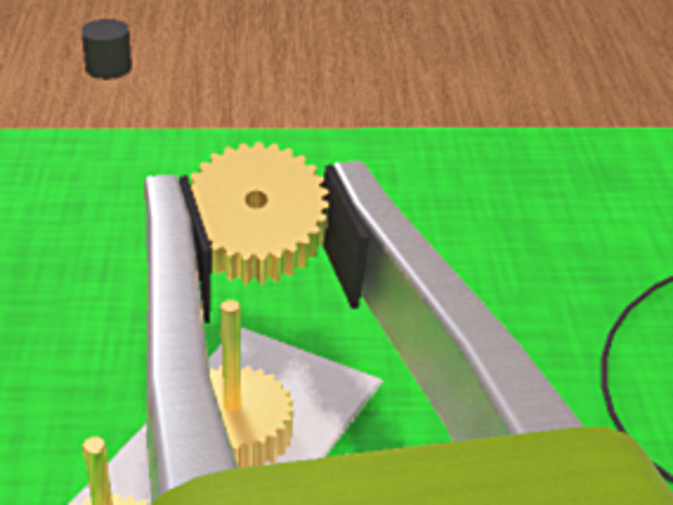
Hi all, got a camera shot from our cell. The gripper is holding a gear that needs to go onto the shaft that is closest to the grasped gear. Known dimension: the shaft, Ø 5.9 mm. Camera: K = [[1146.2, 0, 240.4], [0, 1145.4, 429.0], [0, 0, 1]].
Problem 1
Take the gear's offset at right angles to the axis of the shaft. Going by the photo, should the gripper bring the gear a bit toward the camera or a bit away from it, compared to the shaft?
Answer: A bit toward the camera, 2 mm.

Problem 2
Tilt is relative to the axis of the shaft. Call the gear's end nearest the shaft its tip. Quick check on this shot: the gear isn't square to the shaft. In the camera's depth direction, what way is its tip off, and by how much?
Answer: Away from the camera, 20°

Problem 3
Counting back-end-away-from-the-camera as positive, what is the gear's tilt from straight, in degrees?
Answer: -20 degrees

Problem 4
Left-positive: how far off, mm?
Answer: -8 mm
